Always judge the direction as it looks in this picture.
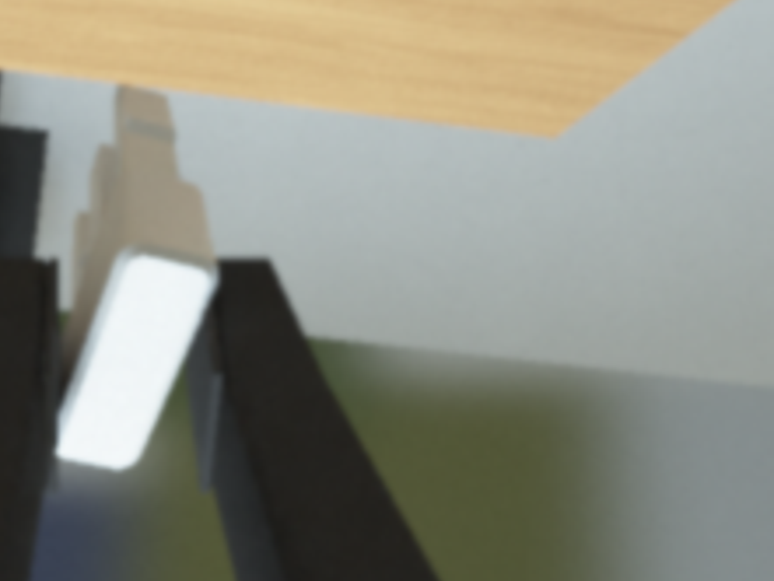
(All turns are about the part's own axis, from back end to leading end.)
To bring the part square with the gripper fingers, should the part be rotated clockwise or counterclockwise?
Counterclockwise

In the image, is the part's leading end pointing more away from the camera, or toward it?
Away

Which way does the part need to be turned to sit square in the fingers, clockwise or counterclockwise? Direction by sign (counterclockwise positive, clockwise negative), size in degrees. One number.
16
